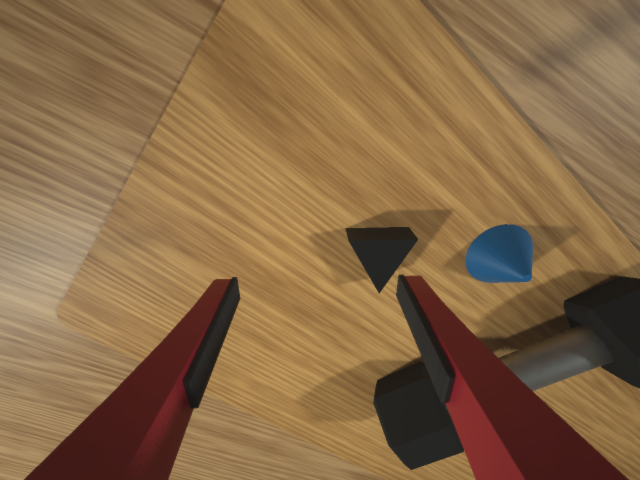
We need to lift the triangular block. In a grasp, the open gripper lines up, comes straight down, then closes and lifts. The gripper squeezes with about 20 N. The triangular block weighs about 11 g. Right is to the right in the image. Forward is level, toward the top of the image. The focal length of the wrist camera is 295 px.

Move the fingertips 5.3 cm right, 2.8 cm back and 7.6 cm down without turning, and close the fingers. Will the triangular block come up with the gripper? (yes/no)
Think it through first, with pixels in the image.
Open fingertips: (367, 252) and (450, 251)
Their height above the table: 1.1 cm
Way in: a finger hits the triangular block at (366, 263).
Answer: no

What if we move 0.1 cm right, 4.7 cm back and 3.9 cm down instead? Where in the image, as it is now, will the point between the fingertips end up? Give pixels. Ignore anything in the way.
(320, 322)

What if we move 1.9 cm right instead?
(381, 285)

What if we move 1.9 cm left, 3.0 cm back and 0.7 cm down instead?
(265, 344)

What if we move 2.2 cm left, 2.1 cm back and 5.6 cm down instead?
(273, 259)

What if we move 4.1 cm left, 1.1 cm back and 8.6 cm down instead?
(245, 220)

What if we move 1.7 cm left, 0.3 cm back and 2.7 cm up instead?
(244, 364)

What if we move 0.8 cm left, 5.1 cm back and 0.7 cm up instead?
(295, 419)
